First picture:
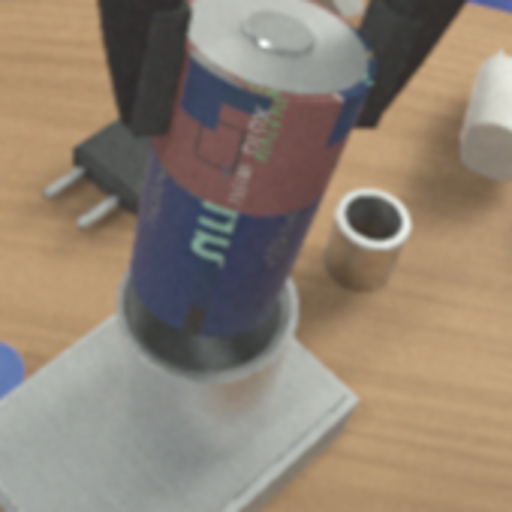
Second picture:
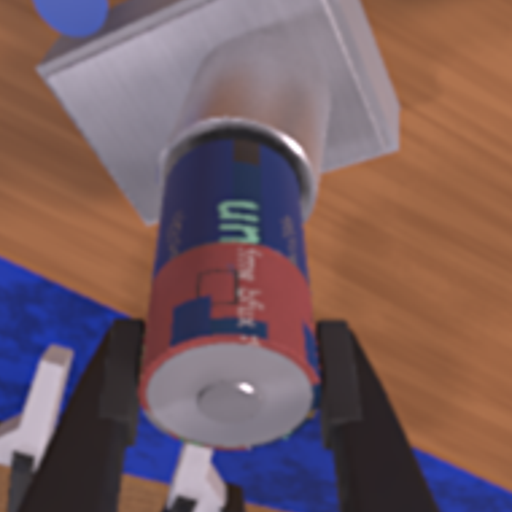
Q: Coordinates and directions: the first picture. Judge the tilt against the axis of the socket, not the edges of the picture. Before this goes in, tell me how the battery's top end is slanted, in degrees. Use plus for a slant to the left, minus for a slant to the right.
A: -8°
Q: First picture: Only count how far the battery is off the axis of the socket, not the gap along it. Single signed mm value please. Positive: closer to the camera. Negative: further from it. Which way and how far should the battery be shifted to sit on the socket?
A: 2.3
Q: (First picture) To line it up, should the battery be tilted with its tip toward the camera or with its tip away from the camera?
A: Tilt it 6° with its tip away from the camera.
